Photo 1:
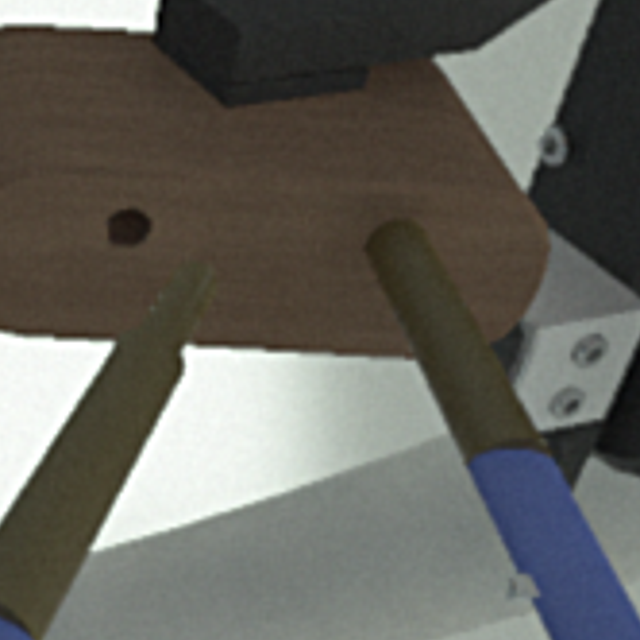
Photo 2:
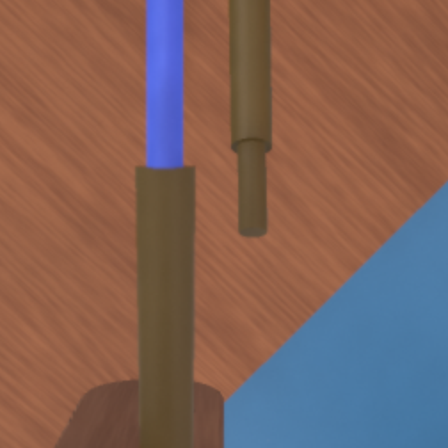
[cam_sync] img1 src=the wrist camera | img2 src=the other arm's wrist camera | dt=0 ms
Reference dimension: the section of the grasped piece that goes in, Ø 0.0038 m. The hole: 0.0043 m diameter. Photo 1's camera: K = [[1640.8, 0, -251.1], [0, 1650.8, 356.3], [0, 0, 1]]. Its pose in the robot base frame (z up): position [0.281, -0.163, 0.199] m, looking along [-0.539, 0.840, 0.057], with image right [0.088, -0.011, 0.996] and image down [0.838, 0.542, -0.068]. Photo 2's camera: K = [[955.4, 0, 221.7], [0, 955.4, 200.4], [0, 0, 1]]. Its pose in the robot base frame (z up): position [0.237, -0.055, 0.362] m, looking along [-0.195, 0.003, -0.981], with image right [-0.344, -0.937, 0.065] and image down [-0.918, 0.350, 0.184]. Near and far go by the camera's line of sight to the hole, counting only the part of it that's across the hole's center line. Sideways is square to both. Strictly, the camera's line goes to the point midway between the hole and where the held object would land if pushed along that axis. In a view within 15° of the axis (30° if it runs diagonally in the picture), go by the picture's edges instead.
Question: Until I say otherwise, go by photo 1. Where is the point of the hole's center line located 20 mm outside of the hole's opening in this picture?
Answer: (164, 354)
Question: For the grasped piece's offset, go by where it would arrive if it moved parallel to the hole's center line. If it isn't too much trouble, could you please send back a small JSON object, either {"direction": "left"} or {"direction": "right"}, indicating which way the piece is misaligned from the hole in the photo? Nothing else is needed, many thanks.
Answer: {"direction": "right"}
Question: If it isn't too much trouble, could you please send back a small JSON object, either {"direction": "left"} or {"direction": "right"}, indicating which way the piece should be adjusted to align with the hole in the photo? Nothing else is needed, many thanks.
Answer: {"direction": "left"}
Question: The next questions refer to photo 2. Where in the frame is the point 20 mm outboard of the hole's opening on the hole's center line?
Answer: (177, 257)
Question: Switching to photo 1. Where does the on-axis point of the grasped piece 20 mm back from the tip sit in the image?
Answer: (116, 415)
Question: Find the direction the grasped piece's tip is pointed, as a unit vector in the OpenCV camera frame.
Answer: [0.48, -0.51, 0.72]
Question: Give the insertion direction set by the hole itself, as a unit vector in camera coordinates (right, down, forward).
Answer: [0.03, -0.60, 0.80]
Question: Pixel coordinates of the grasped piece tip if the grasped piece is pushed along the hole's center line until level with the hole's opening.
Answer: (148, 137)
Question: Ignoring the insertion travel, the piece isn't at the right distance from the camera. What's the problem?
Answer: It's too close to the camera.
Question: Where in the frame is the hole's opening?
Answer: (128, 228)
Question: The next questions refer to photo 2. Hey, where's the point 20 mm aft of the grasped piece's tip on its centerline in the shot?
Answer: (250, 96)
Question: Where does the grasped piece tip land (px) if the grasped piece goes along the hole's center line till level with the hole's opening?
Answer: (252, 409)
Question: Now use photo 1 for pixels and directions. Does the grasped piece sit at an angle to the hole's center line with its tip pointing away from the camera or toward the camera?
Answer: Away
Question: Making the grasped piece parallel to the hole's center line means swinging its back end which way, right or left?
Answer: Right
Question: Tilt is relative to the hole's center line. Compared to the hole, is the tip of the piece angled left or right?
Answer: Right.
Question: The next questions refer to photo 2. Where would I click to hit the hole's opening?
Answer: (177, 409)
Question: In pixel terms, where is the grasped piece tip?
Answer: (252, 232)
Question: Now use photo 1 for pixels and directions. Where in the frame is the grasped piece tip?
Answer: (195, 280)
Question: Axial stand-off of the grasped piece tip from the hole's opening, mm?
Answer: 23 mm
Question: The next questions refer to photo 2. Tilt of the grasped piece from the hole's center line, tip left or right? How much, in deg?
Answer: 0°
